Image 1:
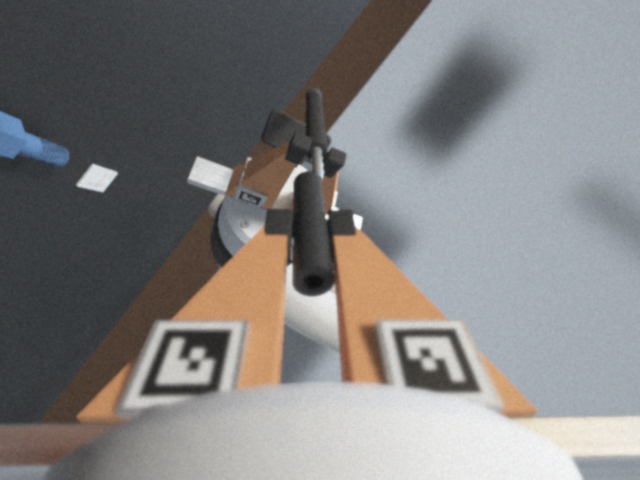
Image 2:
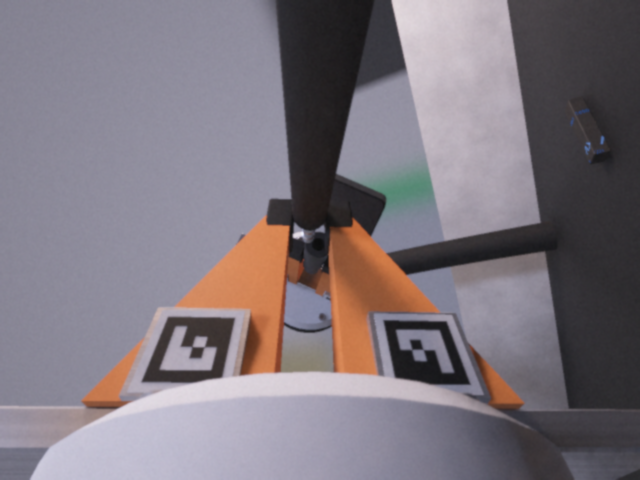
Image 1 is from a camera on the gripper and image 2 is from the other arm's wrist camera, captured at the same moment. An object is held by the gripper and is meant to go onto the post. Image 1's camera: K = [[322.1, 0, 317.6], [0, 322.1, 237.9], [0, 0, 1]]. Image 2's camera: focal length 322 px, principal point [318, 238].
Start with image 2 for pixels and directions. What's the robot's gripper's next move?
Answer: Tilt the object's rear end 2.7° towards the camera, pivoting on its leading end. Shift the object 4.3 mm left and 0.5 mm away from the camera. Then push it straight on.
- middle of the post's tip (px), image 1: [317, 179]
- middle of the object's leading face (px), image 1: [307, 183]
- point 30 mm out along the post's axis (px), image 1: [320, 224]
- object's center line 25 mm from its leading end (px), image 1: [309, 219]
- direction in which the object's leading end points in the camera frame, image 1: [-0.06, -0.60, 0.80]
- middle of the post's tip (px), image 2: [308, 238]
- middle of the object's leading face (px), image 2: [318, 244]
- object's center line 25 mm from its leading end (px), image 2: [315, 255]
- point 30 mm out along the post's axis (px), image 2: [306, 255]
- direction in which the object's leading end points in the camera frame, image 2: [0.06, -0.23, -0.97]
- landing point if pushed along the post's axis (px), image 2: [319, 241]
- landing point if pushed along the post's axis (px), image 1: [307, 177]
